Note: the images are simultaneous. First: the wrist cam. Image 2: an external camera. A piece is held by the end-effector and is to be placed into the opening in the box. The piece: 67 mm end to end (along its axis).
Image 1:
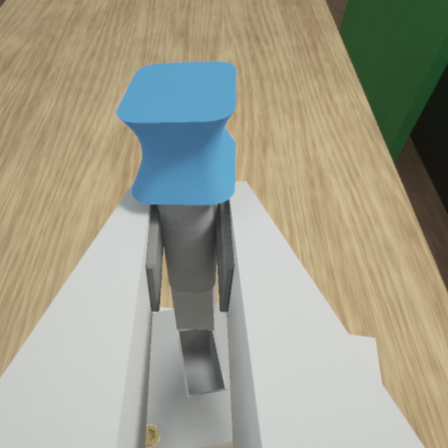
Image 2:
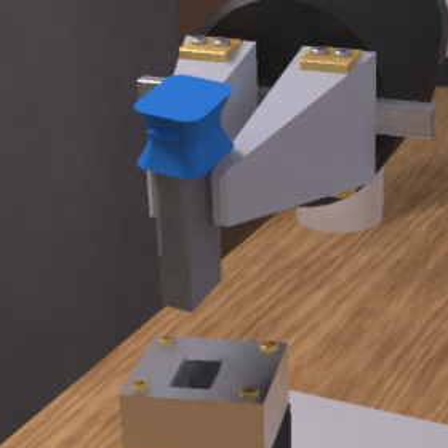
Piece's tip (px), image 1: [198, 301]
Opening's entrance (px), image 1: [201, 357]
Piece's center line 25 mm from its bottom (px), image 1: [193, 242]
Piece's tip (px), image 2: [192, 293]
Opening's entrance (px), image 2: [198, 372]
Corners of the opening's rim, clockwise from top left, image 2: [187, 356], [223, 359], [209, 388], [171, 385]
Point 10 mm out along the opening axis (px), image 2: [196, 344]
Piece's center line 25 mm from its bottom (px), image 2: [189, 224]
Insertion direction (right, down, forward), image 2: [0.00, 0.89, 0.45]
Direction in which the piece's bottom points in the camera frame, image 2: [-0.03, 0.80, 0.60]
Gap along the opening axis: 31 mm
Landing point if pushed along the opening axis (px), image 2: [196, 379]
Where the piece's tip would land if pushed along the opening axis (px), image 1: [196, 342]
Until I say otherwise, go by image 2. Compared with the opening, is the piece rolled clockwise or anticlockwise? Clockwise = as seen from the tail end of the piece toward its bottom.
Clockwise
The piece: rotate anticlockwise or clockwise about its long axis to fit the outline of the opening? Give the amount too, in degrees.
15 degrees anticlockwise
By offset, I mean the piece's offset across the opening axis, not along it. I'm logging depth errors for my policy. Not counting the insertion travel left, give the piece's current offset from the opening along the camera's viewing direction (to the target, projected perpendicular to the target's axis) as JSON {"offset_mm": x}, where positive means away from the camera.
{"offset_mm": -6}
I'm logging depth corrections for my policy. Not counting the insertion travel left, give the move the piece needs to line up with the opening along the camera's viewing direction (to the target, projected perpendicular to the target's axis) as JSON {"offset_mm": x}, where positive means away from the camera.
{"offset_mm": 6}
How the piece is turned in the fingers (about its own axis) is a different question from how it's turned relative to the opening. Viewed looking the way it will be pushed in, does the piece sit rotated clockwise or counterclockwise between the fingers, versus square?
clockwise
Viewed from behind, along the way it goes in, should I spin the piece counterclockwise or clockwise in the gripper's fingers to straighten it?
counterclockwise
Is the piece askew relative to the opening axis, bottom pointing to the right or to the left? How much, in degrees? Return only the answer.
0 degrees
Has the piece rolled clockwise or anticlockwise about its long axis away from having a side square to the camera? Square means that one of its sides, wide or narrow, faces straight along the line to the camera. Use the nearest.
Clockwise
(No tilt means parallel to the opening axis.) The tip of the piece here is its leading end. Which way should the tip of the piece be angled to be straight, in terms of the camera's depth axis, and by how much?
Toward the camera, 10°
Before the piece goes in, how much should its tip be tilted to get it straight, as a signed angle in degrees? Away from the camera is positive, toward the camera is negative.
-10°
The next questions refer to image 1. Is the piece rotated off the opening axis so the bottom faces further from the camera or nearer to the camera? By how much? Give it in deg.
9 degrees nearer
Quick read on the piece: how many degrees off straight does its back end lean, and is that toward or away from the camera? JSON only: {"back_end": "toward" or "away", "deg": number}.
{"back_end": "away", "deg": 9}
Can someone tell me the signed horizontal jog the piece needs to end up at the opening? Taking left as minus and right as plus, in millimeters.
+2 mm
